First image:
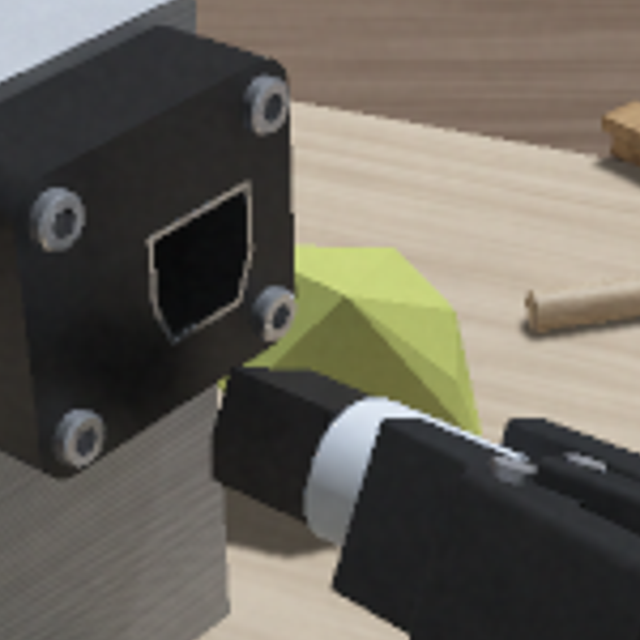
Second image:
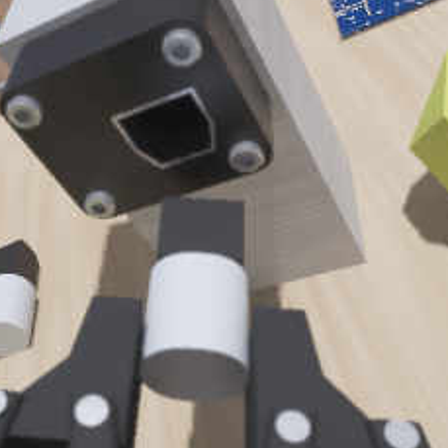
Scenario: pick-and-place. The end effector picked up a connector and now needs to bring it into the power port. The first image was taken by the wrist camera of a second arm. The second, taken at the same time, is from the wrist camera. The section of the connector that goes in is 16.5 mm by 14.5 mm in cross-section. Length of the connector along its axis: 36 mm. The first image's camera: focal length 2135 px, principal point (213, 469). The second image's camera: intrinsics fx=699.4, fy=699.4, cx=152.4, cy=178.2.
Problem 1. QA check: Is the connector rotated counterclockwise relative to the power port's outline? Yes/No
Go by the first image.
No

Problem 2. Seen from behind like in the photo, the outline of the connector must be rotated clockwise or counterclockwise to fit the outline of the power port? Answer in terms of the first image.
counterclockwise

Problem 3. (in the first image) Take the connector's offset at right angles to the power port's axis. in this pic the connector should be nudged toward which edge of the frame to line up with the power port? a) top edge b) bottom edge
a

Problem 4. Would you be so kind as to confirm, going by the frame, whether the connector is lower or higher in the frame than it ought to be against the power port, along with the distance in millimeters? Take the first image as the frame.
Lower, 15.0 mm

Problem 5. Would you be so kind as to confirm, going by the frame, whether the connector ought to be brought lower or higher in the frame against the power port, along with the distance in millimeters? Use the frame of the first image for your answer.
Higher, 15.0 mm

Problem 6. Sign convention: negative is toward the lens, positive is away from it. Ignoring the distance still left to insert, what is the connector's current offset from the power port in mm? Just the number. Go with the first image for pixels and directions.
10.9

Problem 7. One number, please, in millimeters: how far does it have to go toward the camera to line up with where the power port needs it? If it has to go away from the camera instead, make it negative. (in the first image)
+10.9 mm
